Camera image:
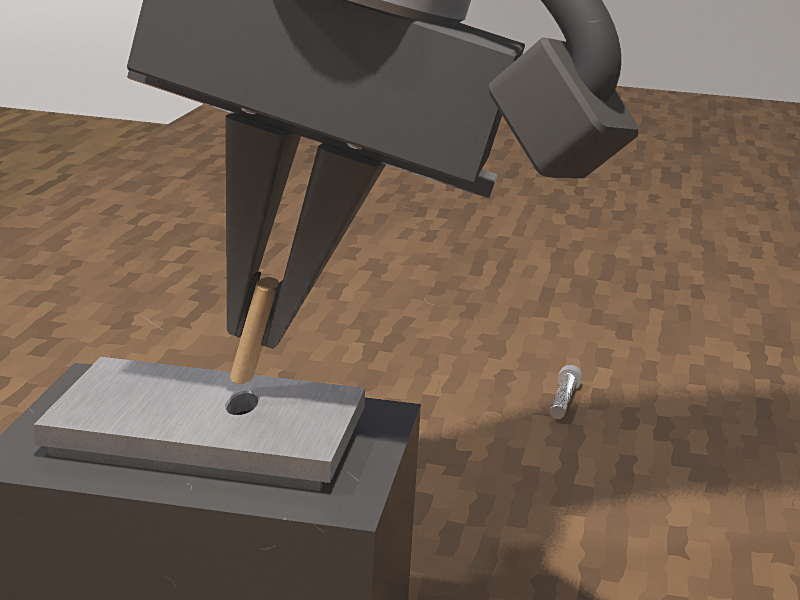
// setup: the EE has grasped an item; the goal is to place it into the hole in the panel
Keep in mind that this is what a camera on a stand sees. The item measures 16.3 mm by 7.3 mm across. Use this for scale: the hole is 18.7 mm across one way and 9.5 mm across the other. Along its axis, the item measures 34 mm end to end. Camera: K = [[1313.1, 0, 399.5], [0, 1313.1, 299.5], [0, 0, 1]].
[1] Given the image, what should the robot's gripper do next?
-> Tilt the item's upper end 14.3° to the left and 2.4° nearer to the camera, pivoting on its bottom. Move the item 4 mm nearer to the camera. Then guide it straight in.
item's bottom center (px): [241, 376]
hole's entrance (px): [242, 402]
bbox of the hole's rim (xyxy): [226, 391, 258, 414]
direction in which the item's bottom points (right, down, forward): [-0.29, 0.92, 0.27]

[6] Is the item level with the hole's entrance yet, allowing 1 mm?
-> no
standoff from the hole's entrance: 8 mm
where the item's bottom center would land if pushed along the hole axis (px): [241, 397]
